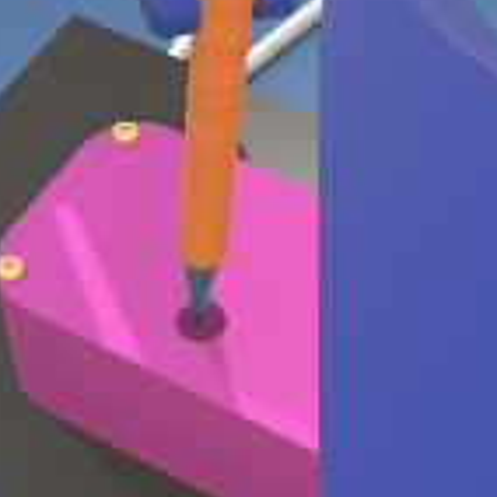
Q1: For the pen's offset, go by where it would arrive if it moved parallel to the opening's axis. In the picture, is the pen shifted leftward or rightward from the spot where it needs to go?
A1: It's shifted leftward.
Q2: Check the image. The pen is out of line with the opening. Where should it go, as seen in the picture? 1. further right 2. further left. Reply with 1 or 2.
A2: 1
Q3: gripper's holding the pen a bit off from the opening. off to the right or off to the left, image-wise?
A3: to the left
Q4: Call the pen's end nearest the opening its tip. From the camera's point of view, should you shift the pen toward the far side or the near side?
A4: The far side
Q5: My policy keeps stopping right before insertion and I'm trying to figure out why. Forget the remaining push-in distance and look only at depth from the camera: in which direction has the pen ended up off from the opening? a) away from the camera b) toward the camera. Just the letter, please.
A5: b
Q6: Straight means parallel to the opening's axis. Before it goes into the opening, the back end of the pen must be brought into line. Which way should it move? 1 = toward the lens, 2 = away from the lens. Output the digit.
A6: 1
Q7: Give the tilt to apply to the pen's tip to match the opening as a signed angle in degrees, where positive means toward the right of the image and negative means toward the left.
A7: +5°
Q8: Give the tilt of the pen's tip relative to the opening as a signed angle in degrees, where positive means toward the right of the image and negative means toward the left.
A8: -5°
